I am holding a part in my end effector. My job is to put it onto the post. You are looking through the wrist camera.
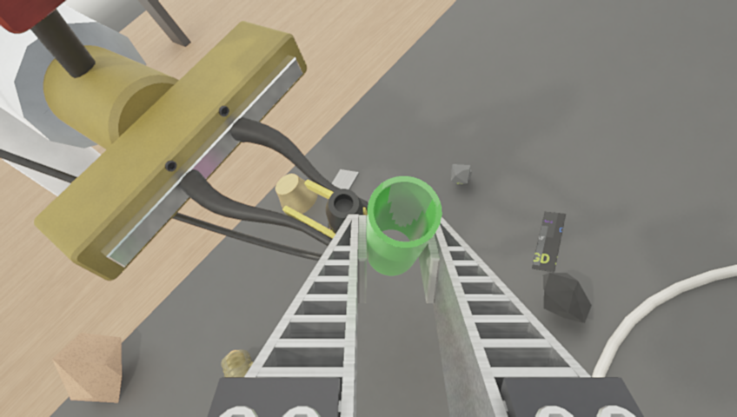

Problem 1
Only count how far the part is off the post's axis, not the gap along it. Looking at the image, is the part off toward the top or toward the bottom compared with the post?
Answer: It's off toward the bottom of the image.

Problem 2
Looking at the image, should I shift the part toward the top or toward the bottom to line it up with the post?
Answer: Shift it toward the top of the image.

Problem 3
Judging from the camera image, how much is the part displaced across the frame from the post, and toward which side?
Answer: 14.6 mm toward the right
